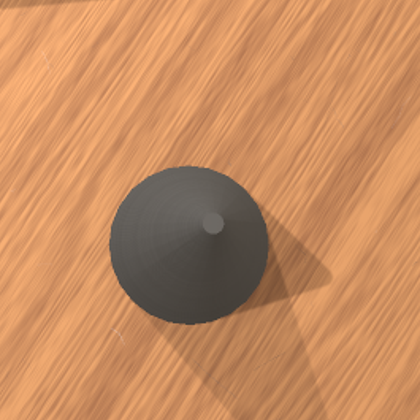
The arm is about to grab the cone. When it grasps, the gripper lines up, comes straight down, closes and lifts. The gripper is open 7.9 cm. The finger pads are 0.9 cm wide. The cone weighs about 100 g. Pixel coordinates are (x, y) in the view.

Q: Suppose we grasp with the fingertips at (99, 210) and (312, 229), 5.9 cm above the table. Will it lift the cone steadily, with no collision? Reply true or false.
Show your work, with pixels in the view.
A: Way in: clear.
The fingers overlap it by 2.1 cm from their tips.
Width at the pads: 2.2 cm
Once gripped, the pads press on it about 20° from head-on.
Weight: about 100 g
Center of mass: (194, 239), 0.4 cm horizontally from the middle of where it's gripped
The pads can hold that.
Answer: true
